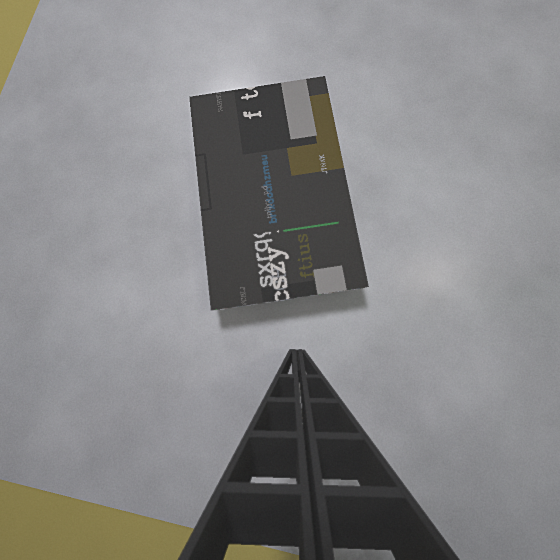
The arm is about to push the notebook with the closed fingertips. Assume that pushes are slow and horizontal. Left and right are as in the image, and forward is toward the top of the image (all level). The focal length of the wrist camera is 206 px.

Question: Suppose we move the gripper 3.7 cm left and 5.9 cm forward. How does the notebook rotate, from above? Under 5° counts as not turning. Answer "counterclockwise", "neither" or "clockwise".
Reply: clockwise
